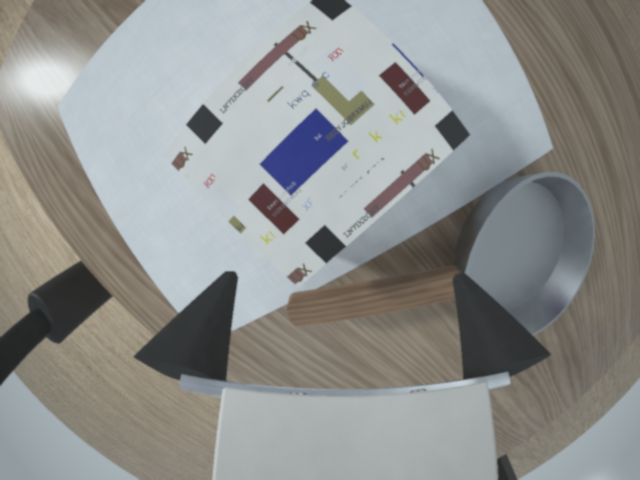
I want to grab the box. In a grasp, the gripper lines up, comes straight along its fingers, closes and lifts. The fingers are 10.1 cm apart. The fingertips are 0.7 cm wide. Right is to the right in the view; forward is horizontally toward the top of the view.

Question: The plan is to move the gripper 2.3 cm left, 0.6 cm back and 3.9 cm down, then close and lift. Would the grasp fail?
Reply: Yes.

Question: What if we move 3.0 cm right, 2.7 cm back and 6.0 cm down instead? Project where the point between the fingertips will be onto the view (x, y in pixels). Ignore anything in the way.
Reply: (384, 272)

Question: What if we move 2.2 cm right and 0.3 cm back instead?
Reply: (397, 282)

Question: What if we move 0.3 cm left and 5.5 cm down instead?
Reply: (337, 237)

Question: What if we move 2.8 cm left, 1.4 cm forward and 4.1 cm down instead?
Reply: (295, 221)

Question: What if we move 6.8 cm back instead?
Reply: (342, 382)

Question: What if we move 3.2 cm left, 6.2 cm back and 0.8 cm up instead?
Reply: (284, 383)

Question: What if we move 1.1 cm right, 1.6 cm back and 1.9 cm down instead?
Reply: (366, 288)

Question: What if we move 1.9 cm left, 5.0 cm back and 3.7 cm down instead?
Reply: (311, 320)
